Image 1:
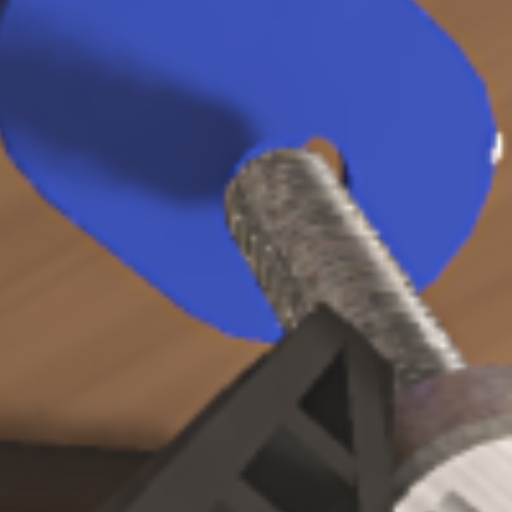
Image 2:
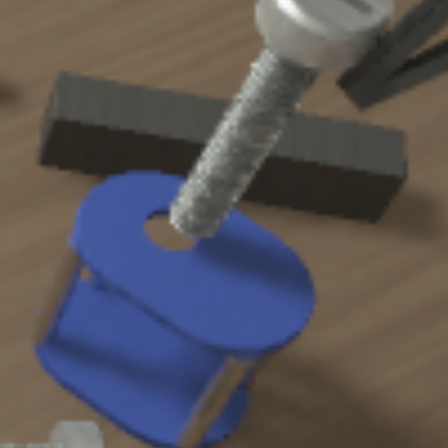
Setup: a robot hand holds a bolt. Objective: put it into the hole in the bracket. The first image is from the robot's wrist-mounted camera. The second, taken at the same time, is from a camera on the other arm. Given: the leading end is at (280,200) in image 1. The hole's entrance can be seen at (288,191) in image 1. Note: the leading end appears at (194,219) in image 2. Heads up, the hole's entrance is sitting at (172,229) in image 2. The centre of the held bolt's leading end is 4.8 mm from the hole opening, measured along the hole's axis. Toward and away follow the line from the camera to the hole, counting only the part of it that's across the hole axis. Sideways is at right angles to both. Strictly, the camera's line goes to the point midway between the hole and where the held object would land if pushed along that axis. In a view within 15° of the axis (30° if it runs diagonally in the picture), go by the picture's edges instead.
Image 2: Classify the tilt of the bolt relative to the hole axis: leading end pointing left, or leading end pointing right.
Left
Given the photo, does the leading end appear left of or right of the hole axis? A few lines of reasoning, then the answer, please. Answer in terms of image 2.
Leading end at (194,219), hole at (172,229)
Gap along the axis ≈ 4.8 mm
Pushed straight in, it lands at (185,236)
Its miss has a component of 14.8 px right
Scale that way ≈ 5.29 px/mm
Offset = 14.8 / 5.29 = 2.8 mm
Final answer: Right
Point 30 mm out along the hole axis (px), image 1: (413,373)
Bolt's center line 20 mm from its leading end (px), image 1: (349,311)
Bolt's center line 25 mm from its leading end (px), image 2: (253,123)
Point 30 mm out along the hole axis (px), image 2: (231,109)
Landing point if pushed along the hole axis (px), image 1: (263,175)
